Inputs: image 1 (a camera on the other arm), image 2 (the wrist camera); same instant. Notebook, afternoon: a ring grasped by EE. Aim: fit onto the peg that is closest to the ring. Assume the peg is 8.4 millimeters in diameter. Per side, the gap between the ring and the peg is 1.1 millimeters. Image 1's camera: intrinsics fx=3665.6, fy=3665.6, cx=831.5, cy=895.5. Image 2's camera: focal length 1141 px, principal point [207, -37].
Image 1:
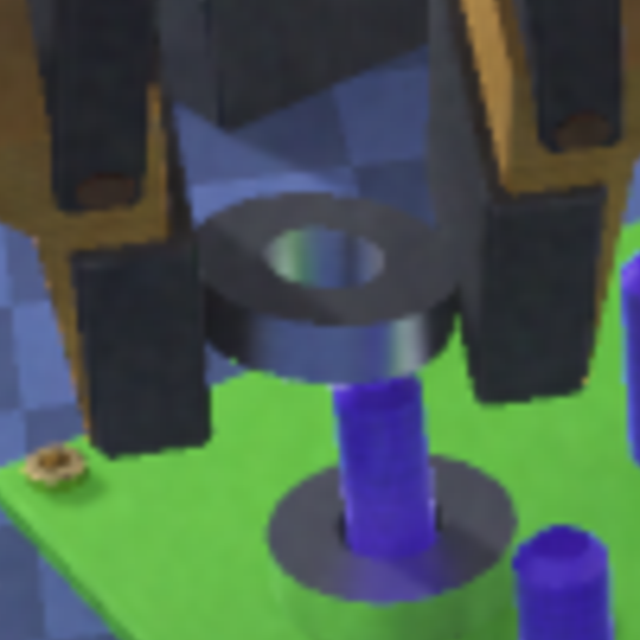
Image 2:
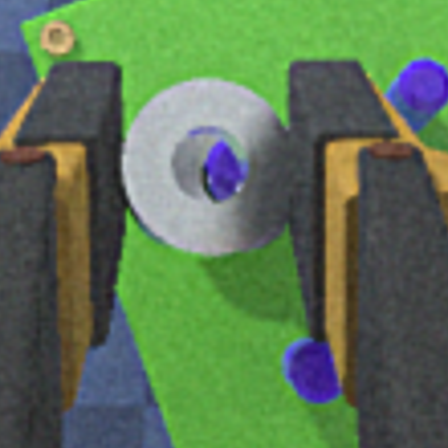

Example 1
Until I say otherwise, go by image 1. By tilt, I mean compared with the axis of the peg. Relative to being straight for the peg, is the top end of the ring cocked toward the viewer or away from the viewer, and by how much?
Away from the viewer, 3.1°
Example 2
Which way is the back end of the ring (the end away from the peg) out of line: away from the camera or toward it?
Away from the camera
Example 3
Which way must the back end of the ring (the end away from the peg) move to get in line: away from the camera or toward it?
Toward it
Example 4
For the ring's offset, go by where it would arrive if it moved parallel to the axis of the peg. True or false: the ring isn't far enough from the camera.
True
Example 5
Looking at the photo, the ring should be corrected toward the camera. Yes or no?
No
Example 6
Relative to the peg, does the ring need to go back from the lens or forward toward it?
Back from the lens, 2.5 mm.
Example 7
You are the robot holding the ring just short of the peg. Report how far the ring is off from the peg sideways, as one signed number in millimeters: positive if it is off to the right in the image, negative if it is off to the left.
-4.2 mm
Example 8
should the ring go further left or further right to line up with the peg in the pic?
further right
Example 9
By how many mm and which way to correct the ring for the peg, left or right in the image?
4.2 mm right
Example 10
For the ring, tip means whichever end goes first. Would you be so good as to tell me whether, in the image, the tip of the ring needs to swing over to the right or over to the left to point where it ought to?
It needs to swing 9.2° over to the right.
